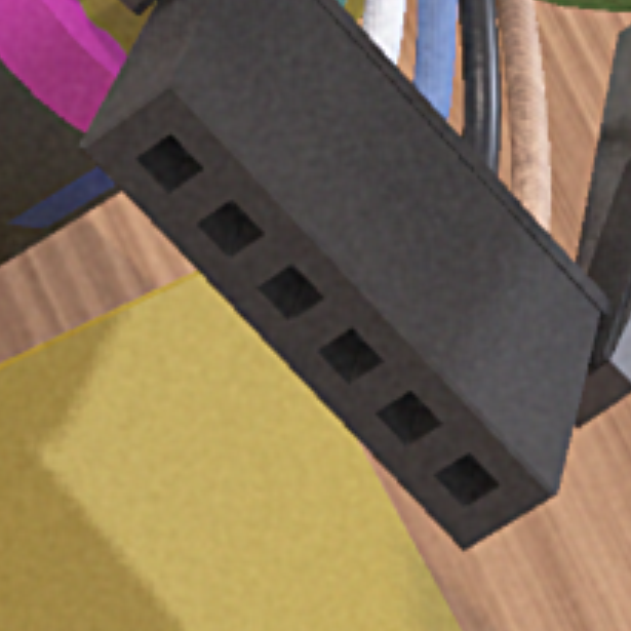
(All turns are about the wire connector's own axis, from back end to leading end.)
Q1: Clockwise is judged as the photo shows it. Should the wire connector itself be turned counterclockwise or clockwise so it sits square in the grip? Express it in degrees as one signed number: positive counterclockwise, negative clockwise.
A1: 4.8
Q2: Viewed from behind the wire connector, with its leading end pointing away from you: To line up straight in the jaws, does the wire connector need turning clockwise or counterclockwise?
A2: clockwise
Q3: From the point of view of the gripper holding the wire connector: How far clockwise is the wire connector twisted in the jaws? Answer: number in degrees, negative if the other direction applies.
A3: -4.8
